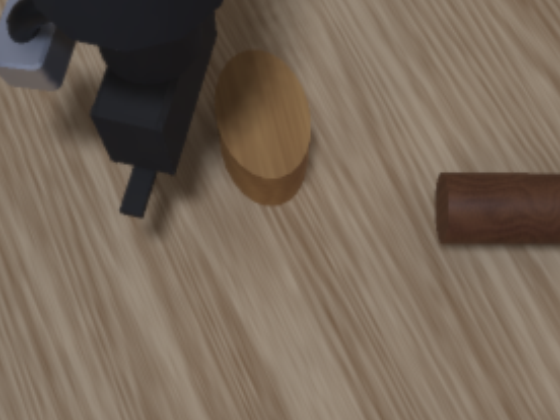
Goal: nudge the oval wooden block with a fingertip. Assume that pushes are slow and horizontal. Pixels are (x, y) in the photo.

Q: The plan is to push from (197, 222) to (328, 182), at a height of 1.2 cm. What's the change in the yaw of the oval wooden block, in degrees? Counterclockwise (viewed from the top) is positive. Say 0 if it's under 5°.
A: 62
